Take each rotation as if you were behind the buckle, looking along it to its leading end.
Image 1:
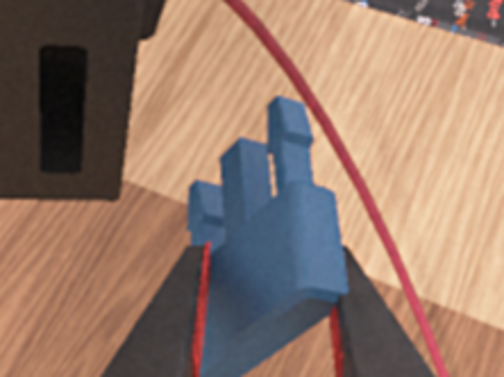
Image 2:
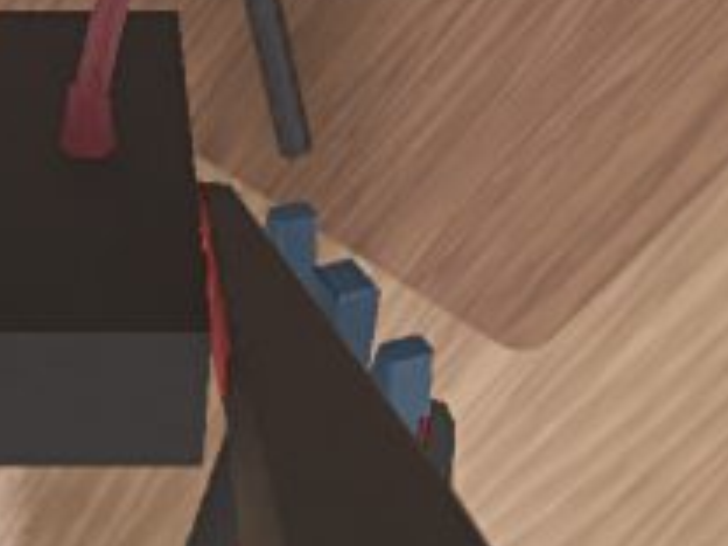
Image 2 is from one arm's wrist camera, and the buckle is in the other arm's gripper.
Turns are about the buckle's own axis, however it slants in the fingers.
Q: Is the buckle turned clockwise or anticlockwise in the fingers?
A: clockwise

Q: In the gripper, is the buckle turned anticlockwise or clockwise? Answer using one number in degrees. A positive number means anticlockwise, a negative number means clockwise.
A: -31
